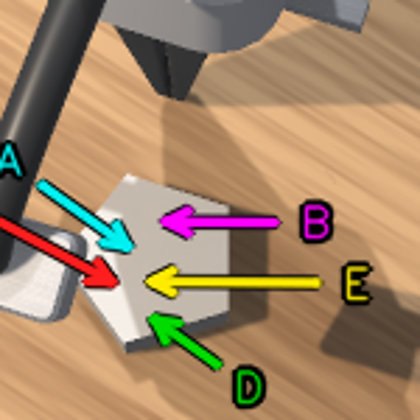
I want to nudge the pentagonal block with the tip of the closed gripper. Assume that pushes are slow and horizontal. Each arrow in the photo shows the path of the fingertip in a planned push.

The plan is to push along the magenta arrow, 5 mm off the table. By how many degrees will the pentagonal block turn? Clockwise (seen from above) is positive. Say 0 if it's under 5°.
-31
